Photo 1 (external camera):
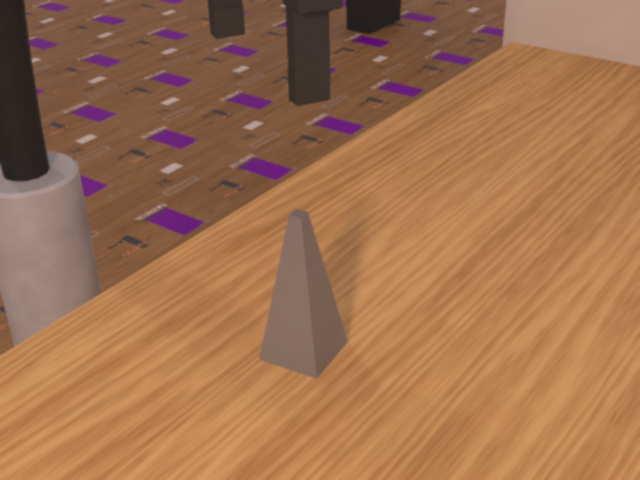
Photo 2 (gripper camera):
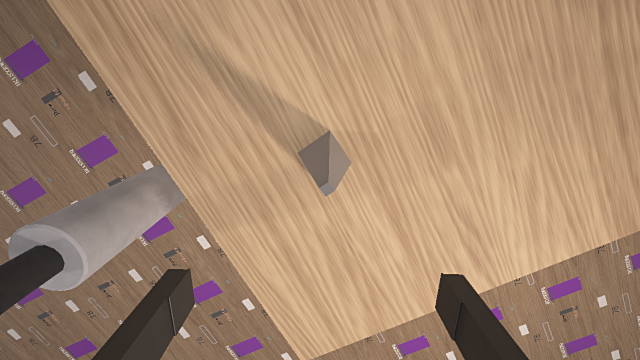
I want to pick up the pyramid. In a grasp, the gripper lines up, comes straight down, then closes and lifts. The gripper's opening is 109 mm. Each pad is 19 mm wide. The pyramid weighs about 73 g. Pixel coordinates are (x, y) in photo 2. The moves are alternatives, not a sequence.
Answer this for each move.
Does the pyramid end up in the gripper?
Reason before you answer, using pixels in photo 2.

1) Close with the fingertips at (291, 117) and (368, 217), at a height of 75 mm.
Way in: clear.
The fingers overlap it by 29 mm from their tips.
Width at the pads: 17 mm
Once gripped, the pads press on it about 10° from head-on.
Weight: about 73 g
Center of mass: (325, 164), 4 mm horizontally from the middle of where it's gripped
The pads can hold that.
Answer: Yes

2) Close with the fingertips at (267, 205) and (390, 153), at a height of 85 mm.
Way in: clear.
The fingers overlap it by 20 mm from their tips.
Width at the pads: 17 mm
Once gripped, the pads press on it about 10° from head-on.
Weight: about 73 g
Center of mass: (325, 164), 0 mm horizontally from the middle of where it's gripped
The pads can hold that.
Answer: Yes

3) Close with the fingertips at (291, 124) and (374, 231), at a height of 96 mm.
Way in: clear.
The fingers overlap it by 9 mm from their tips.
Width at the pads: 11 mm
Once gripped, the pads press on it about 10° from head-on.
Weight: about 73 g
Center of mass: (325, 164), 3 mm horizontally from the middle of where it's gripped
The pads can hold that.
Answer: Yes

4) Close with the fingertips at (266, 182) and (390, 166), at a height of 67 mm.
Way in: clear.
The fingers overlap it by 37 mm from their tips.
Width at the pads: 27 mm
Once gripped, the pads press on it about 15° from head-on.
Weight: about 73 g
Center of mass: (325, 164), 0 mm horizontally from the middle of where it's gripped
The pads can hold that.
Answer: Yes

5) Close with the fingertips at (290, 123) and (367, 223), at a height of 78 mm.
Way in: clear.
The fingers overlap it by 27 mm from their tips.
Width at the pads: 17 mm
Once gripped, the pads press on it about 10° from head-on.
Weight: about 73 g
Center of mass: (325, 164), 2 mm horizontally from the middle of where it's gripped
The pads can hold that.
Answer: Yes
